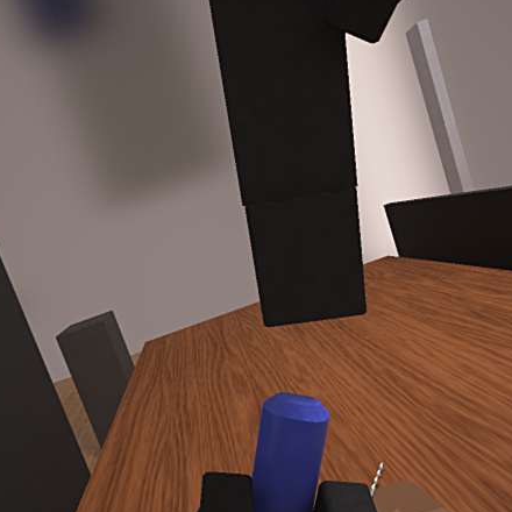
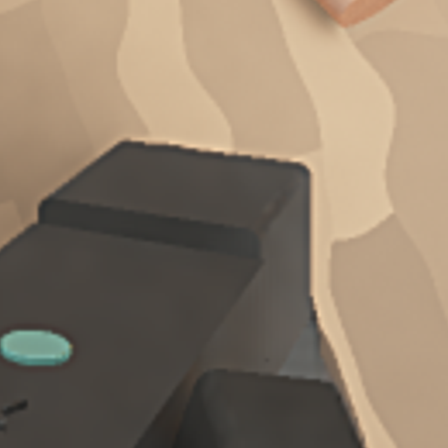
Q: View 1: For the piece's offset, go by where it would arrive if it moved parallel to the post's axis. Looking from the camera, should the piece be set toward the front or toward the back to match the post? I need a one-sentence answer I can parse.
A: It should be set toward the front.

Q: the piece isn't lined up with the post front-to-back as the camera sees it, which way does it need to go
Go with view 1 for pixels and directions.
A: forward, toward the camera

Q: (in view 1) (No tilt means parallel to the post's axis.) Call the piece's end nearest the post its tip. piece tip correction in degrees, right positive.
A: -15

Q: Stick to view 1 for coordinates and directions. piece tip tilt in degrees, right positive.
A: 15

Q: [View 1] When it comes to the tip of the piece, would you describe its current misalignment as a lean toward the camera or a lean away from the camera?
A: Away

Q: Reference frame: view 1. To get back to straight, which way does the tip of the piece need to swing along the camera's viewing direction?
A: Toward the camera

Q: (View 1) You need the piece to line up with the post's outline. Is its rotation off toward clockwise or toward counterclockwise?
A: It's off toward counterclockwise.

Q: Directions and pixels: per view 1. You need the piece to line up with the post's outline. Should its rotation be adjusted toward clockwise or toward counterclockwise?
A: It should be adjusted toward clockwise.
